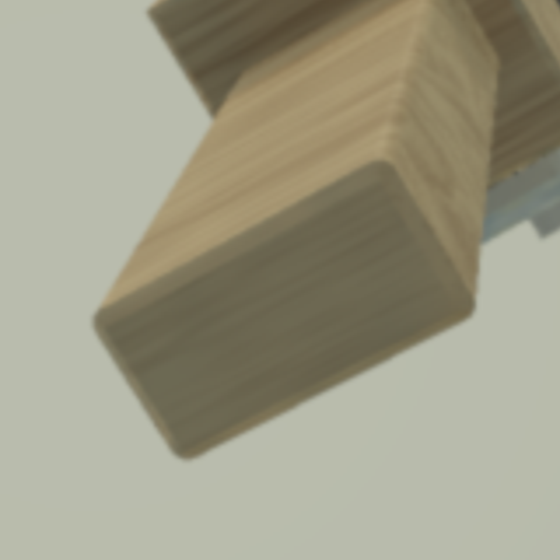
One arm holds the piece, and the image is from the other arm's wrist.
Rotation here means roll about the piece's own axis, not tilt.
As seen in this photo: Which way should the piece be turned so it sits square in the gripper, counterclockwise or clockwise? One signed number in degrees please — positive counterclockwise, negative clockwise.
2.0
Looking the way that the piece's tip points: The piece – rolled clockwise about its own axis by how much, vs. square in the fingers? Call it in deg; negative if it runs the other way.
-2.0
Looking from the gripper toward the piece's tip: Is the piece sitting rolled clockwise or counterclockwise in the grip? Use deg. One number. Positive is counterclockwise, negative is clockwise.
2.0
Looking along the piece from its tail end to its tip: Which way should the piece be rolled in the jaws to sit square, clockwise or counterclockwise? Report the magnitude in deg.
2.0 deg clockwise
